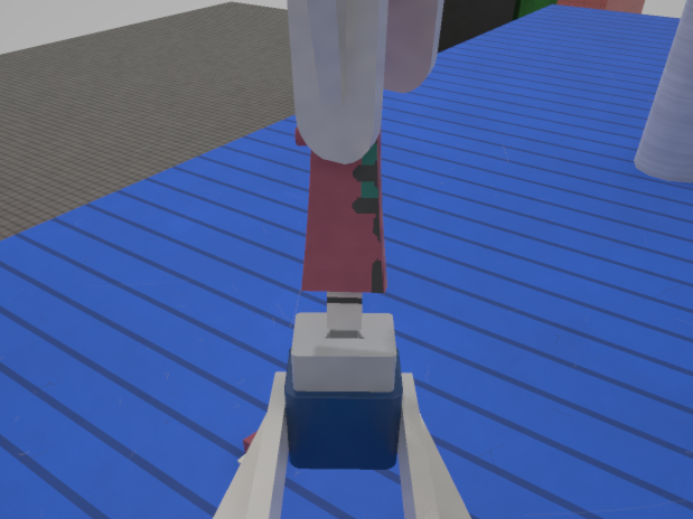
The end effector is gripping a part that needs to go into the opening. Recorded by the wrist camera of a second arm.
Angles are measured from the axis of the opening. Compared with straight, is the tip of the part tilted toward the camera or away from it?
The tip is tilted 21° toward the camera.
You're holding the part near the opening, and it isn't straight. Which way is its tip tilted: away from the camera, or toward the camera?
toward
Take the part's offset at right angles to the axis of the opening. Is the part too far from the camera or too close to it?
Too close to the camera, by 4 mm.
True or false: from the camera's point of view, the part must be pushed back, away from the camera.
True
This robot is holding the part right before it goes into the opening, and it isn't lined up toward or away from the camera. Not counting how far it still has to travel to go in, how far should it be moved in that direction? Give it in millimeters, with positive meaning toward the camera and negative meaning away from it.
-4 mm
